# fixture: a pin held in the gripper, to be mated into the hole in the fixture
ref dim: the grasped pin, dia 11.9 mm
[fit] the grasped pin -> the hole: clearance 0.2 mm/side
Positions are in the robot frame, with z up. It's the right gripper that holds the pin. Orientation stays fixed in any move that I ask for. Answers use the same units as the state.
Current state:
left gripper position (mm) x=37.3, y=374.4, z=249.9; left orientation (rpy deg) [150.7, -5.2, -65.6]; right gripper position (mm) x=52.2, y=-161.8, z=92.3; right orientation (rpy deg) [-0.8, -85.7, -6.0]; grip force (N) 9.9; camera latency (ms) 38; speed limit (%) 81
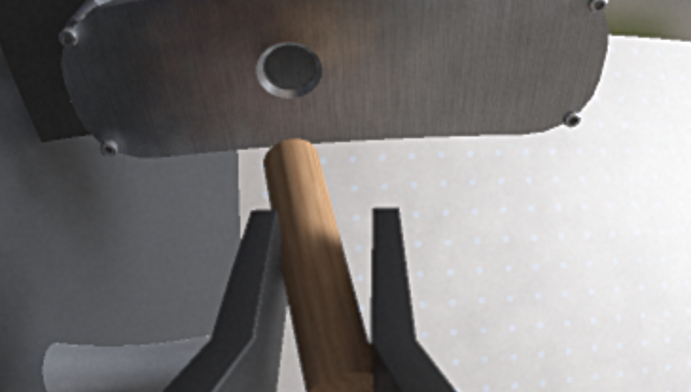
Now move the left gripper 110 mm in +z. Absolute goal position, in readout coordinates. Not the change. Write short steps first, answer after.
Now at x=37.3, y=374.4, z=249.9
Move by x=0.0, y=0.0, z=110.0
x: 37.3 + 0.0 = 37.3
y: 374.4 + 0.0 = 374.4
z: 249.9 + 110.0 = 359.9
=> x=37.3, y=374.4, z=359.9
